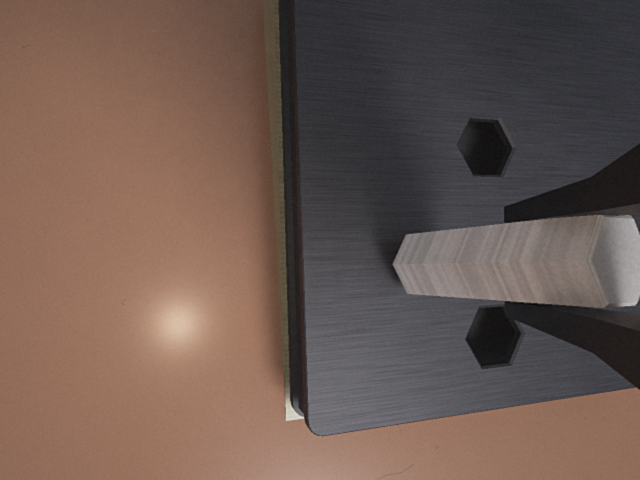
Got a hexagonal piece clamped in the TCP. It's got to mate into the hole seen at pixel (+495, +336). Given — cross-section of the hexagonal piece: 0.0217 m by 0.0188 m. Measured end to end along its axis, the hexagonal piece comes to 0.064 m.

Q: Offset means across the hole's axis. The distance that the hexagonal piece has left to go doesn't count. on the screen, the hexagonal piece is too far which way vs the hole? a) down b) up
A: b
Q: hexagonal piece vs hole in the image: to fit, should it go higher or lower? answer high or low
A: low
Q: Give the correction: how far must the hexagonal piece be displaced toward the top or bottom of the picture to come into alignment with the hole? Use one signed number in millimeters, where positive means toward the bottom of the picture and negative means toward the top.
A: +20 mm
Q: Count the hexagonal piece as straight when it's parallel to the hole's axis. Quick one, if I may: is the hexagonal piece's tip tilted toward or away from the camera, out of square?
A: Toward
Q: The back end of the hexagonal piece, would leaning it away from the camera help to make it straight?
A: No
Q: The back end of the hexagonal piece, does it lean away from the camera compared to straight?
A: Yes
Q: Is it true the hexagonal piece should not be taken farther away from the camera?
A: No
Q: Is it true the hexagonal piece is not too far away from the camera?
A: Yes
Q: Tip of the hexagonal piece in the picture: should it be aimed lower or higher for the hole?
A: higher
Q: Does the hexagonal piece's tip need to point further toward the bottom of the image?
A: No
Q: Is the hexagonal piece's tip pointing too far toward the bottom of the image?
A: Yes
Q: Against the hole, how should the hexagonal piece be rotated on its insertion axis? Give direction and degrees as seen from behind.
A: Anticlockwise 2°
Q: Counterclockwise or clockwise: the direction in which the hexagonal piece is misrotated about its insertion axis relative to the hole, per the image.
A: clockwise
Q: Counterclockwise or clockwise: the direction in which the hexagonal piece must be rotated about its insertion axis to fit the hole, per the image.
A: counterclockwise
